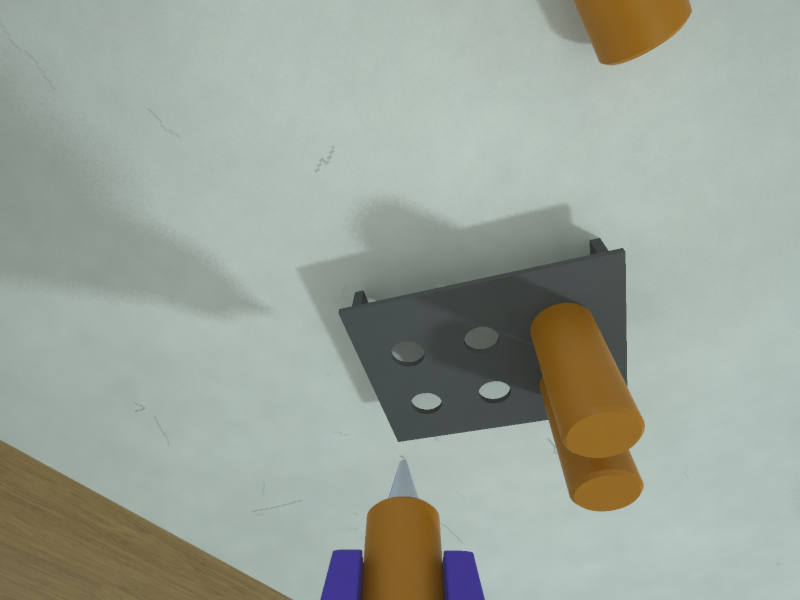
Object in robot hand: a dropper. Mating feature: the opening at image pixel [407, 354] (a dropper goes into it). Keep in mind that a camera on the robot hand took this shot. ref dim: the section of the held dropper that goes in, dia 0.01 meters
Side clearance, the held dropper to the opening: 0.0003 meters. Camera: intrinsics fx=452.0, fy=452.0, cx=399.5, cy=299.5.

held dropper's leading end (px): (403, 462)
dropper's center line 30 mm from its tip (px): (402, 578)
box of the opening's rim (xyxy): [391, 341, 424, 366]
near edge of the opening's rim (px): (408, 341)
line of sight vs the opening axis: 42.4°
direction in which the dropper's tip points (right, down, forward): [0.01, -0.57, 0.82]
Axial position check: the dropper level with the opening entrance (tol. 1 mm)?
no
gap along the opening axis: 30.2 mm
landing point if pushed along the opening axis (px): (407, 382)
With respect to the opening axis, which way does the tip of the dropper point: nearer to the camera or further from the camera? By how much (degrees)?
further, 0.7°
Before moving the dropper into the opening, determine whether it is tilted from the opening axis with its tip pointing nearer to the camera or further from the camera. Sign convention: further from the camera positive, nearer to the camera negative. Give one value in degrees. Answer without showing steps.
0.7
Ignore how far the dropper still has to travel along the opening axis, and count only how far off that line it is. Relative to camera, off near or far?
Far
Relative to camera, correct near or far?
Near
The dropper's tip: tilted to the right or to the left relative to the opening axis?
left
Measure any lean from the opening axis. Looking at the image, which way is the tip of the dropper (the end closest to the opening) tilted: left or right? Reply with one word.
left
